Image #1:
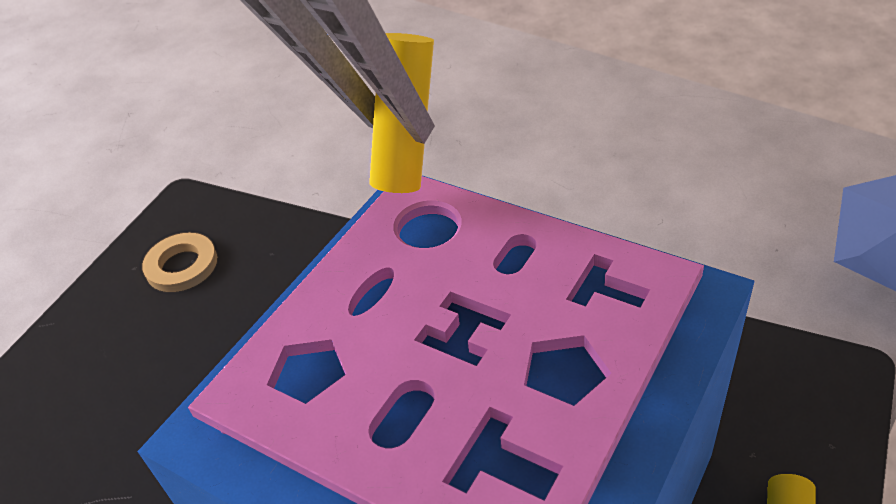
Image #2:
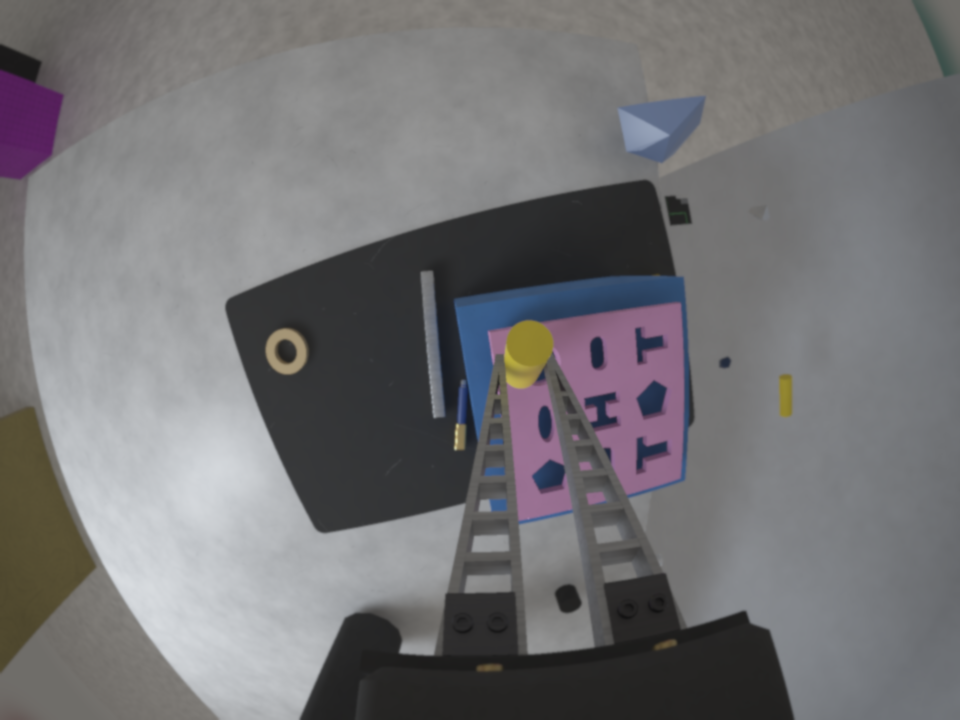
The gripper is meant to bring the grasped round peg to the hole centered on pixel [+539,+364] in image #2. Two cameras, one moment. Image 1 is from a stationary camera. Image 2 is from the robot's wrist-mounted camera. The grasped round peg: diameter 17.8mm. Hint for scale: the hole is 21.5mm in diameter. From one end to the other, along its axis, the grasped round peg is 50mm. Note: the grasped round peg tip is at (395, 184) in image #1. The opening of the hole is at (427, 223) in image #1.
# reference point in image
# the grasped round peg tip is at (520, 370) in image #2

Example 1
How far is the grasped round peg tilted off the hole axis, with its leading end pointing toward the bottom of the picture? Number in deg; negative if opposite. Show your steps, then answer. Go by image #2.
Leading end at (520, 370)
50 mm back along its center line: (530, 343)
If it were straight, that would be at (544, 401)
The difference has a component of 55.4 px toward the top of the picture
At about 2.61 px/mm, that's 55.4 / 2.61 = 21.2 mm
Its rear end leans asin(21.2 / 50) = 25° that way, so its leading end points toward the bottom of the picture
=> 25
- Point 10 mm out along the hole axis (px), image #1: (423, 202)
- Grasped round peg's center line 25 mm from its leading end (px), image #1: (400, 113)
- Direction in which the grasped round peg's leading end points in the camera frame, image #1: [-0.10, 0.92, 0.38]
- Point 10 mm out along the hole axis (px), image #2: (543, 368)
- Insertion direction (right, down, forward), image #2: [-0.08, -0.20, 0.98]
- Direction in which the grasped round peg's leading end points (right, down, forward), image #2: [0.03, 0.23, 0.97]
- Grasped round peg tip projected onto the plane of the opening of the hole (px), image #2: (516, 365)
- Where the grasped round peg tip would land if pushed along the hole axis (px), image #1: (400, 211)

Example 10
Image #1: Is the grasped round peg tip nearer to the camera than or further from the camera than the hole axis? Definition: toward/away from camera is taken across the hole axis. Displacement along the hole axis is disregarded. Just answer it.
Further

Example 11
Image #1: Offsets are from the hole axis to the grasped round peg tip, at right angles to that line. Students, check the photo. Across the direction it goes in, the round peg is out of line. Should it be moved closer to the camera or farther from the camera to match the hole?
Closer
